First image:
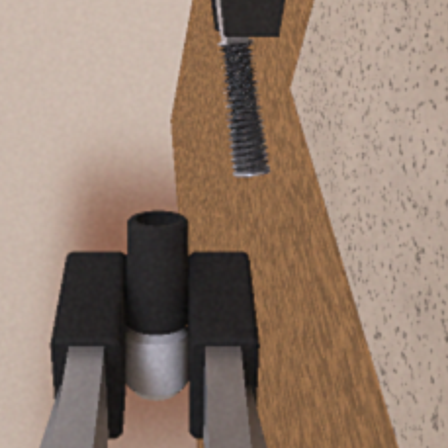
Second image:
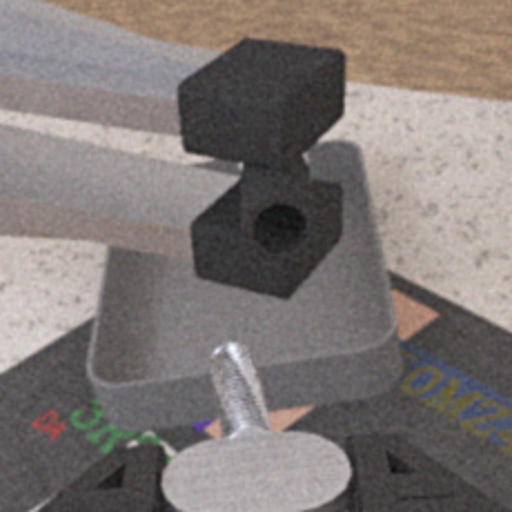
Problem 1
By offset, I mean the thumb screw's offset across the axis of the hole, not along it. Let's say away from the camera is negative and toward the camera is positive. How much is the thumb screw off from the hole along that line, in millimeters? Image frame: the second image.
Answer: -14.3 mm

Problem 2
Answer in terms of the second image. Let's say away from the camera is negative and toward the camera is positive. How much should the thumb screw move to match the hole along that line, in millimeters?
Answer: +14.3 mm

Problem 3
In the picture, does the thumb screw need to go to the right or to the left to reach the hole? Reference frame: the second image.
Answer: It needs to go to the right.

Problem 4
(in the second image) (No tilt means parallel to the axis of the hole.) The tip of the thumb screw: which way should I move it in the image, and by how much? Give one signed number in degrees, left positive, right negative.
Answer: -6°

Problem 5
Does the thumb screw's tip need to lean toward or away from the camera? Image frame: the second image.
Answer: It needs to lean toward the camera.

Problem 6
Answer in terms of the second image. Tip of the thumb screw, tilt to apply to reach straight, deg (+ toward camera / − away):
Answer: 6°

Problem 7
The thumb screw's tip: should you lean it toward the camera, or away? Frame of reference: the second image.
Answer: toward
